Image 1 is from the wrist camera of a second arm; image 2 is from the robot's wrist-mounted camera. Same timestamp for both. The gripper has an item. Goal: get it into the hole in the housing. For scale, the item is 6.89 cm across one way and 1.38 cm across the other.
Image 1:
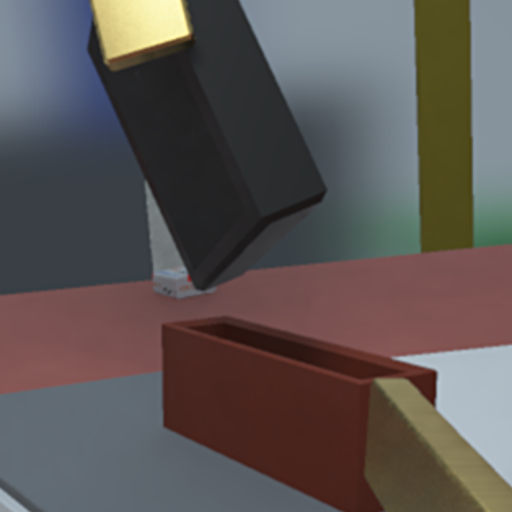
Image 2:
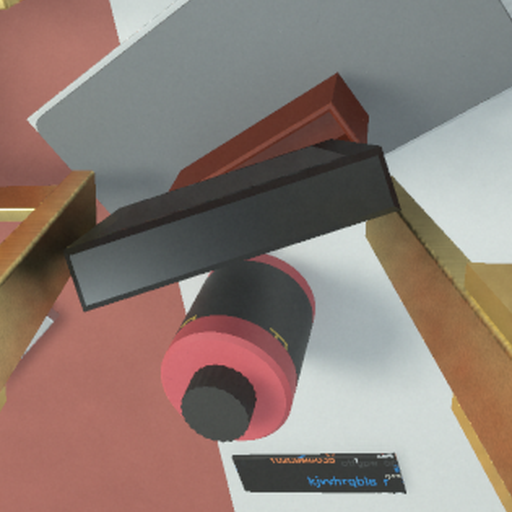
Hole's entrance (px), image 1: (283, 343)
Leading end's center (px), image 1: (254, 253)
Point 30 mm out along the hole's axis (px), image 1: (284, 208)
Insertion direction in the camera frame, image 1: [0.02, 0.98, 0.21]
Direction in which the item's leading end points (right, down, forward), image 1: [0.41, 0.91, -0.07]
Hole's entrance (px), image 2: (256, 180)
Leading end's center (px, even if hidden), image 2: (231, 194)
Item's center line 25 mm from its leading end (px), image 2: (231, 203)
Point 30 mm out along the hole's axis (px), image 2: (238, 229)
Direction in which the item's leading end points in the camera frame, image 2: [0.01, -0.05, 1.00]
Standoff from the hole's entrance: 21 mm
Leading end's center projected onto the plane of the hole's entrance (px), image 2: (244, 162)
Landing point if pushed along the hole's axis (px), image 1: (253, 346)
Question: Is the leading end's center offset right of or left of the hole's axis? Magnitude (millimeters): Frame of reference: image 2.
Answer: 6 mm left
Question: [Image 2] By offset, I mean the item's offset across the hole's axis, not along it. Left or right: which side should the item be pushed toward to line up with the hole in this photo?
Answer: right
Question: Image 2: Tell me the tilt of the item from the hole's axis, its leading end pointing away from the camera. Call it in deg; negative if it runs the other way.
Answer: 28
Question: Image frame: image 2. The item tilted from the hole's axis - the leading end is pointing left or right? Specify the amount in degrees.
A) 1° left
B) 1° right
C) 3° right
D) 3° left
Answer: D
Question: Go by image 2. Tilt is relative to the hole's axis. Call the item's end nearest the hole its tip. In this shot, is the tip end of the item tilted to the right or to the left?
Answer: It's tilted to the left.
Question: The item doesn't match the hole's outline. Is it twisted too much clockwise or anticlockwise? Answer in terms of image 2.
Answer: clockwise
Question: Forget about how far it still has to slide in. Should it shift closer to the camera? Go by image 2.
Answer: No
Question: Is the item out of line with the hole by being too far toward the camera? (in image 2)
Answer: Yes
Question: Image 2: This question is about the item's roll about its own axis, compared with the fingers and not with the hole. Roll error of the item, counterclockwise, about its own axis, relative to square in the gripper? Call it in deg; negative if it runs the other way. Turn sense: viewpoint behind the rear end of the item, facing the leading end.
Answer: 19
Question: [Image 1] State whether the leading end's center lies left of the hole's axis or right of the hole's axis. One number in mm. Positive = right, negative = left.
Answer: -6
